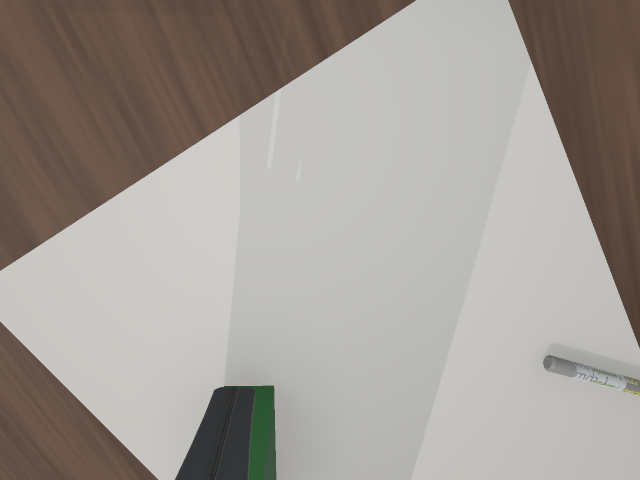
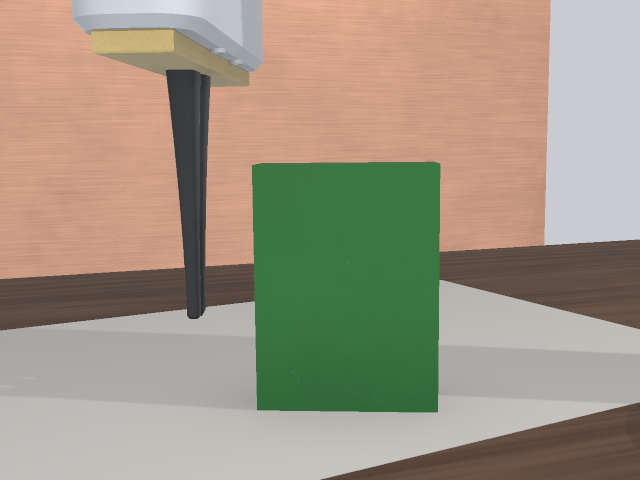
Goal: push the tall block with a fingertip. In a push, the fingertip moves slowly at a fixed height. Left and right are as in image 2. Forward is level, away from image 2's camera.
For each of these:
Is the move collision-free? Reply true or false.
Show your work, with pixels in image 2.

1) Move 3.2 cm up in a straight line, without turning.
Path of the gripper's tip: (196, 315) to (194, 224)
Height above the table: 3.0 cm to 6.3 cm
Nothing is in the way.
Answer: true
